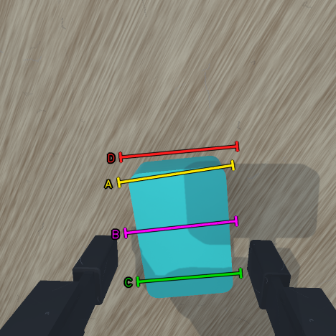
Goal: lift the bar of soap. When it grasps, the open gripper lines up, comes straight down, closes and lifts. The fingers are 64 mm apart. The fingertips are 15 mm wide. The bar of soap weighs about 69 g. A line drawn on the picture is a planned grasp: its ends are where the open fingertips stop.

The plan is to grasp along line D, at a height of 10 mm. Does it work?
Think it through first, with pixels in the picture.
Open fingertips: (120, 157) and (237, 146)
Way in: clear.
The fingers overlap it by 13 mm from their tips.
They only catch its edge, so the first finger pushes it aside.
Answer: No
